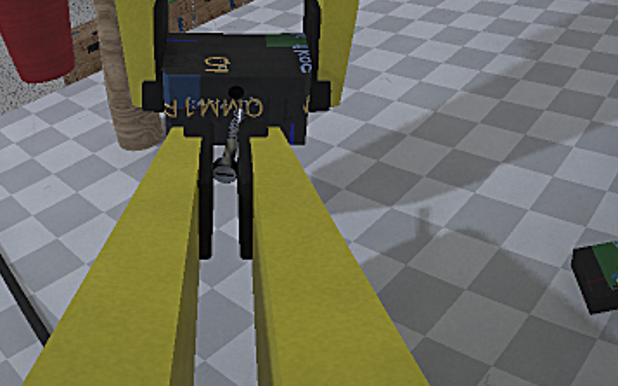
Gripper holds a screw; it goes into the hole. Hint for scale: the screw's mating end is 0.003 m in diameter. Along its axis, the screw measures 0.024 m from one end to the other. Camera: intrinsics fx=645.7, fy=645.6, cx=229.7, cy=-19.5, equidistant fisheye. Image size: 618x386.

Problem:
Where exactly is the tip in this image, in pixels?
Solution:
(239, 112)
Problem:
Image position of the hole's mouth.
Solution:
(236, 92)
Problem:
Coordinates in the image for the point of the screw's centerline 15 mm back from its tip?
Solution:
(230, 149)
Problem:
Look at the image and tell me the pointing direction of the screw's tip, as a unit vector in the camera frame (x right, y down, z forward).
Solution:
[0.15, -0.40, 0.91]
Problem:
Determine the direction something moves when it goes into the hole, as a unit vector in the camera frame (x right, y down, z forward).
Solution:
[0.00, -0.44, 0.90]
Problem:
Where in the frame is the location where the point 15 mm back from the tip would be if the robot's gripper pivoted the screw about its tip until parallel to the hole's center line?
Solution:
(240, 152)
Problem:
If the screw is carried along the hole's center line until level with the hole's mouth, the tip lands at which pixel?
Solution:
(239, 96)
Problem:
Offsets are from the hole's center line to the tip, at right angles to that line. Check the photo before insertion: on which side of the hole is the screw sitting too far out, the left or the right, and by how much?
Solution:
The right, 1 mm
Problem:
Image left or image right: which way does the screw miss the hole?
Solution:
Image right
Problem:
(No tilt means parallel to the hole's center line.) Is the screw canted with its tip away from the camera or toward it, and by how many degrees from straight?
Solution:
Tip away from the camera, 2°
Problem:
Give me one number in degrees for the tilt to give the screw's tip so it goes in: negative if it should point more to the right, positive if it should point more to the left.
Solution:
+9°
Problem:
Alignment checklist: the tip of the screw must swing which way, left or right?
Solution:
left
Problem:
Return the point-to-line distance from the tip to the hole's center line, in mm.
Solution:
1 mm
